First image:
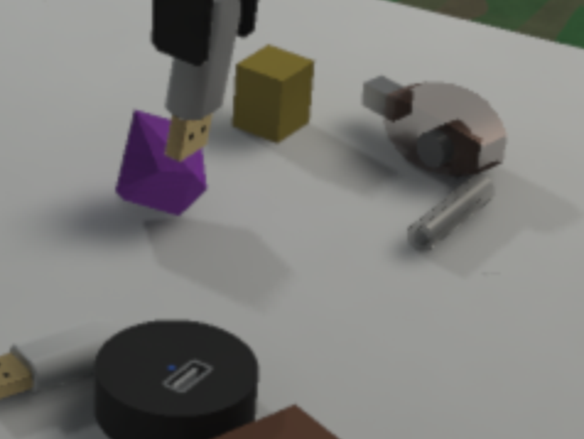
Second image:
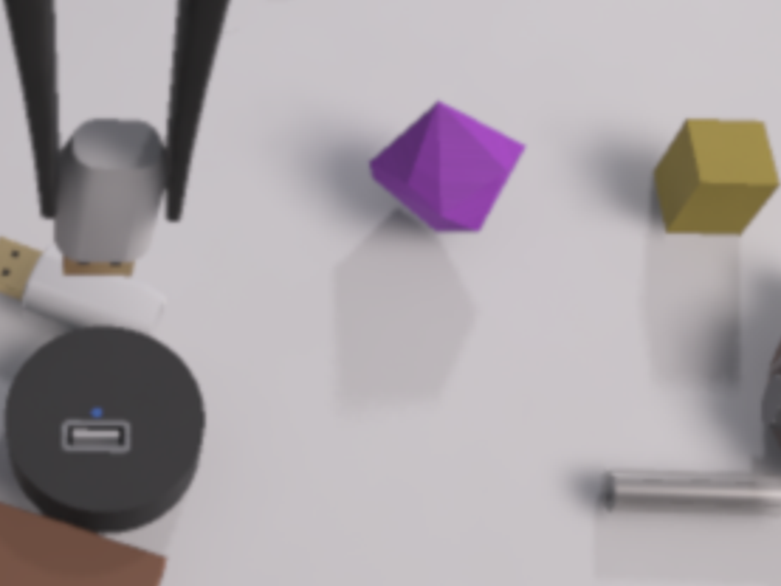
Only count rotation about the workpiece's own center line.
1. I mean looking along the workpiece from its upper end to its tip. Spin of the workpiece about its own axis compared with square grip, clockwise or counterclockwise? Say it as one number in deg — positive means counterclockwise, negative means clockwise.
2
